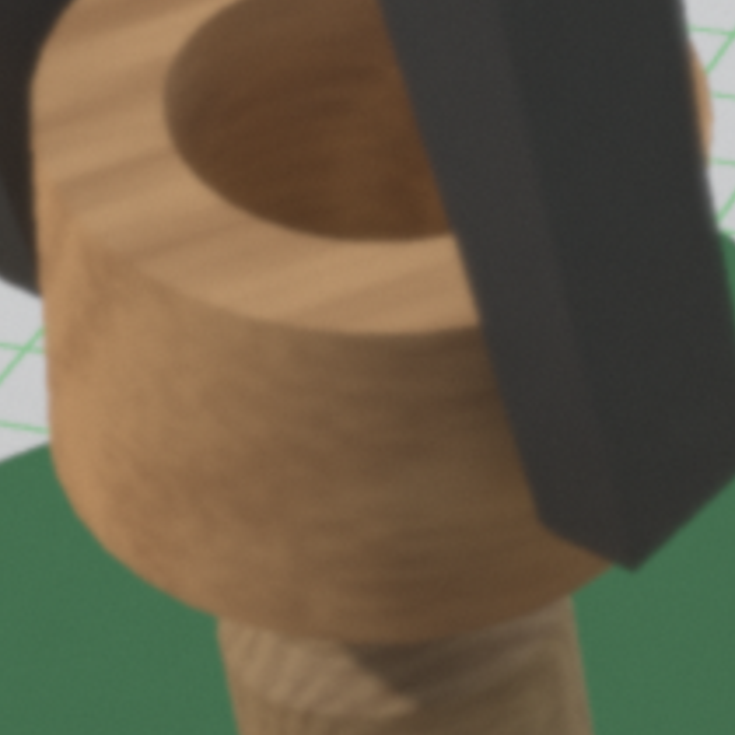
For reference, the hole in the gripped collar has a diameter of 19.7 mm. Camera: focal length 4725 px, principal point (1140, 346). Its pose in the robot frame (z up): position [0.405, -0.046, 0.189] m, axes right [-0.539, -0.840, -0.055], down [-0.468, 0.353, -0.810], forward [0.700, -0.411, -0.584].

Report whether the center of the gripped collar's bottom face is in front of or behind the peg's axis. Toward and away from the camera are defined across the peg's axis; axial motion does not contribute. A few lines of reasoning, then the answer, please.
Leading end at (372, 414), peg at (387, 572)
Gap along the axis ≈ 10.5 mm
Pushed straight on, it lands at (402, 579)
Its miss has a component of 9.9 px toward the viewer
Scale that way ≈ 11.86 px/mm
Offset = 9.9 / 11.86 = 0.8 mm
Final answer: In front
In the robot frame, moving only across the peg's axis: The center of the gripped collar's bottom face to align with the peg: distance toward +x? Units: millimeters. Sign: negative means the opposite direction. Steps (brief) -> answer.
Move to the right ≈ -0.7 mm, along [-0.32, -0.95, 0.00]
Move away from the viewer ≈ 0.8 mm, along [0.95, -0.32, 0.00]
x: -0.7 × -0.32 + 0.8 × 0.95 = 1.0 mm
Final answer: 1.0
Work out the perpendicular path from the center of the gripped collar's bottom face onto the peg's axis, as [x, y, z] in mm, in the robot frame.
[1.0, 0.4, 0.0]
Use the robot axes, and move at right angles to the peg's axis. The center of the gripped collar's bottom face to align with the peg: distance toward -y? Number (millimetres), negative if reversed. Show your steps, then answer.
Move to the right ≈ -0.7 mm, along [-0.32, -0.95, 0.00]
Move away from the viewer ≈ 0.8 mm, along [0.95, -0.32, 0.00]
y: -0.7 × -0.95 + 0.8 × -0.32 = 0.4 mm
Final answer: -0.4
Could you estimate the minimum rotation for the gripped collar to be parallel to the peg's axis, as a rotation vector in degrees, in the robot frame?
[-4, 12, 0]
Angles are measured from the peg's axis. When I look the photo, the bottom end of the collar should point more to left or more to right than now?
right
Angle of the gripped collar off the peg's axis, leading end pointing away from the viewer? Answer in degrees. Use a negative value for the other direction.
10
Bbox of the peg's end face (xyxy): [251, 489, 522, 659]
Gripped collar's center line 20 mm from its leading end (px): (376, 111)
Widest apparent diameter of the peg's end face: 275 px
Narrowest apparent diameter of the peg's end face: 163 px
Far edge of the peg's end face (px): (372, 493)
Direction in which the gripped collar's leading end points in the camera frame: [-0.12, 0.72, 0.68]
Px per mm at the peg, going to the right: 19.8
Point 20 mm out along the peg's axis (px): (326, 251)
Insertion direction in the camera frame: [0.06, 0.81, 0.58]
